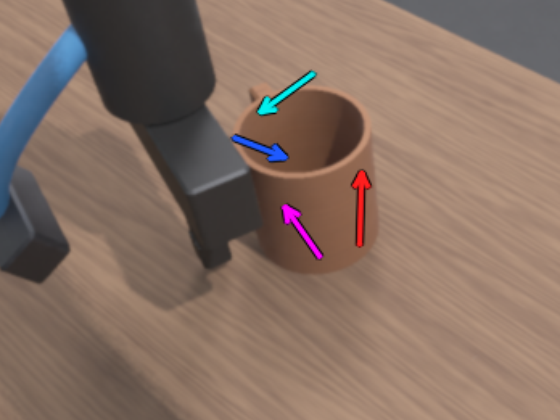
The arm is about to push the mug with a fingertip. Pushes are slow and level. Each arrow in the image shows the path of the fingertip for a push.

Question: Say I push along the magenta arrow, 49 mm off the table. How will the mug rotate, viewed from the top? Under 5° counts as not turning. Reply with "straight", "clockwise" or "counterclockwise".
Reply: clockwise
